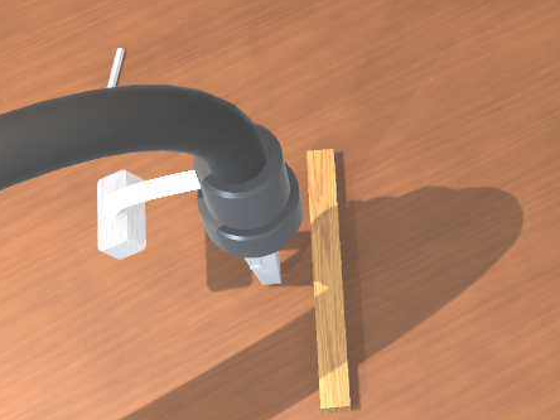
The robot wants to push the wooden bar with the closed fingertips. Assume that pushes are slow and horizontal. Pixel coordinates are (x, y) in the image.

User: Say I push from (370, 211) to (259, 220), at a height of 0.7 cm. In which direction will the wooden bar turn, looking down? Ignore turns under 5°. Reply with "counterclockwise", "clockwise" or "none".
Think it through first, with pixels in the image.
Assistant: In the image, it goes mostly left.
The center of mass is at (328, 276).
The push's line passes above the center of mass.
Pushing left, above the center of mass, turns it counterclockwise.
Answer: counterclockwise
